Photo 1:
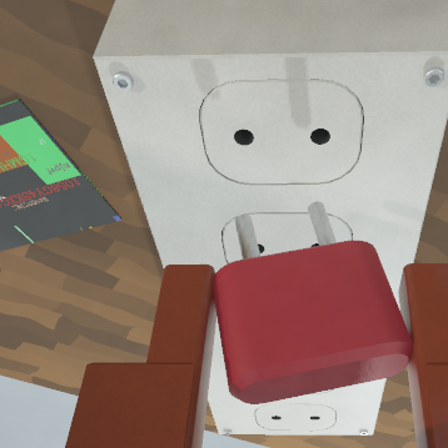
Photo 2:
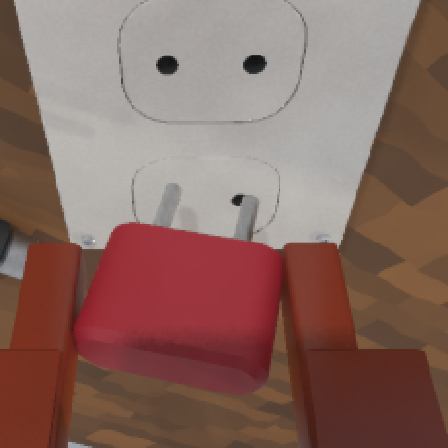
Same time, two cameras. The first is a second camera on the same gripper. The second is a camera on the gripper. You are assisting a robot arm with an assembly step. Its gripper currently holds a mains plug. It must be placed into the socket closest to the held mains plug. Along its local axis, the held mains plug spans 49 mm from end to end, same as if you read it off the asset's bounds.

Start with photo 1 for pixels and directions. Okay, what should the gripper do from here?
Tilt the mains plug's rear end 13 degrees left, pivoting on its tip. Move the mains plug 15 mm closer to the camera. Then push it straight in.
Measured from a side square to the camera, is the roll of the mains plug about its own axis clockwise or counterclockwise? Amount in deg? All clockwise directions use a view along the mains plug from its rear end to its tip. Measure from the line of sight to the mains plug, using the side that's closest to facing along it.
8 degrees clockwise
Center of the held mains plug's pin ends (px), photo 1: [279, 212]
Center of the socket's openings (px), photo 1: [282, 137]
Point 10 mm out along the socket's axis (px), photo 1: [281, 164]
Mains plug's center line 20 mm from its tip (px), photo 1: [295, 272]
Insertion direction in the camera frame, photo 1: [0.02, -0.81, 0.59]
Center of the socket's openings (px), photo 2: [205, 200]
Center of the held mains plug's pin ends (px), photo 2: [212, 193]
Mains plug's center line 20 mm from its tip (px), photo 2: [195, 256]
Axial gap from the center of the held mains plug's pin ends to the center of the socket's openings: 12 mm
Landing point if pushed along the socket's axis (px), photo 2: [210, 160]
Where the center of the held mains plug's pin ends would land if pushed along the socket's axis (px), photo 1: [280, 181]
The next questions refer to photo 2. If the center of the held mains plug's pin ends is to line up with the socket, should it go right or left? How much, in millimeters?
2 mm left
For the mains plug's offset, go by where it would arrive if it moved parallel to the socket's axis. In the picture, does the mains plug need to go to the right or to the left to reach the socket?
It needs to go to the left.
